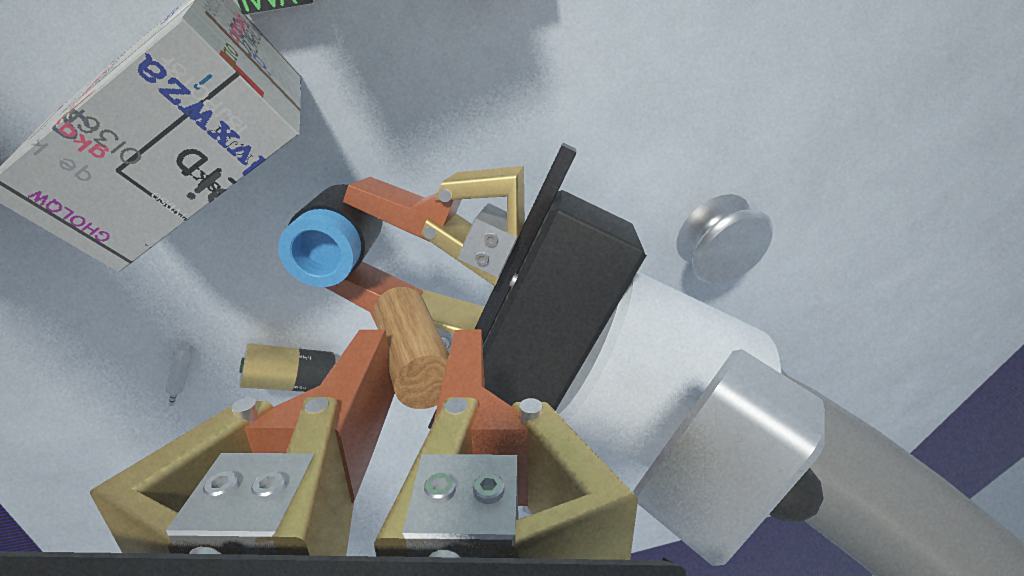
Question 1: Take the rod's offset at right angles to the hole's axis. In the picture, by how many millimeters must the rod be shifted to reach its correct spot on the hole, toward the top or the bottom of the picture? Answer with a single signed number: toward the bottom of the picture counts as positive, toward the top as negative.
-11.0 mm
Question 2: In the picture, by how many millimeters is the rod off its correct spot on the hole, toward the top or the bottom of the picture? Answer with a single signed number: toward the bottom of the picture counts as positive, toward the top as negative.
+11.0 mm
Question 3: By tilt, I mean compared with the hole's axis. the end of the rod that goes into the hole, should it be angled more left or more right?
right
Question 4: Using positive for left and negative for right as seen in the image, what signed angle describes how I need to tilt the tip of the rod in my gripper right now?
-20°
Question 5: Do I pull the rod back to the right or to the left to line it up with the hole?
left
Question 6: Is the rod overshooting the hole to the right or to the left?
right
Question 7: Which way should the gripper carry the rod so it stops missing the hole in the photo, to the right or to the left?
It should carry it to the left.
